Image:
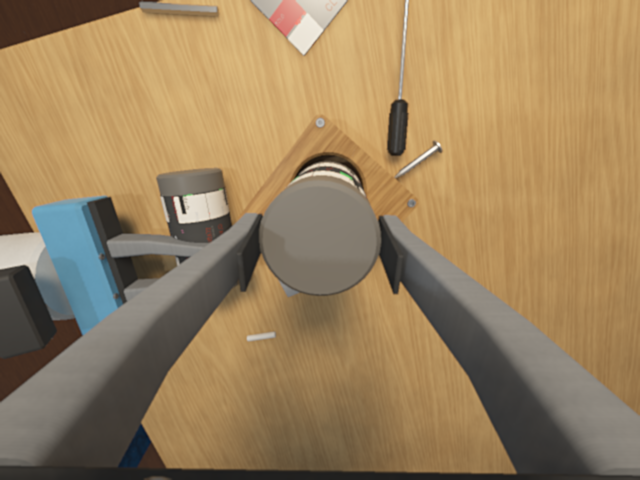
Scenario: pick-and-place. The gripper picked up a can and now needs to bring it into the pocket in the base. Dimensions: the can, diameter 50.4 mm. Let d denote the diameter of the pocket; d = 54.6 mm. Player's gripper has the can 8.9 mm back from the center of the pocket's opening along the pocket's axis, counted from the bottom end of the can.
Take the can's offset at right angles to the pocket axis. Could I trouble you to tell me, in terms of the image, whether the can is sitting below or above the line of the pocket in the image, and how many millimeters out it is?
Below, 1.9 mm

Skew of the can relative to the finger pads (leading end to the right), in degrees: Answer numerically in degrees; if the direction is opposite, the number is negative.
+3

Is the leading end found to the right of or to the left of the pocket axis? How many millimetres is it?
left, 0.5 mm

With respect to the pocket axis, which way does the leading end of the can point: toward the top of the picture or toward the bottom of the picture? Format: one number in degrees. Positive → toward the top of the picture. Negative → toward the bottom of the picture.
0

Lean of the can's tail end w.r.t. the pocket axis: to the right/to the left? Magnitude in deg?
left, 3°

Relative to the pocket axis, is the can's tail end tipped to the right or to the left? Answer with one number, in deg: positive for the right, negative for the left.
-3

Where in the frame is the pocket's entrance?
(327, 192)

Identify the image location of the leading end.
(327, 197)

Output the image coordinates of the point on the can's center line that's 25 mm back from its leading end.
(326, 204)

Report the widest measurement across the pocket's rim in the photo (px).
73 px

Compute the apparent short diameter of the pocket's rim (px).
72 px

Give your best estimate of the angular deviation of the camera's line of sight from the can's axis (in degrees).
11°

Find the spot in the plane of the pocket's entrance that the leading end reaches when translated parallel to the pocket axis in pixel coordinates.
(327, 194)

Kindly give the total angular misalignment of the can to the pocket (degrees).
3°
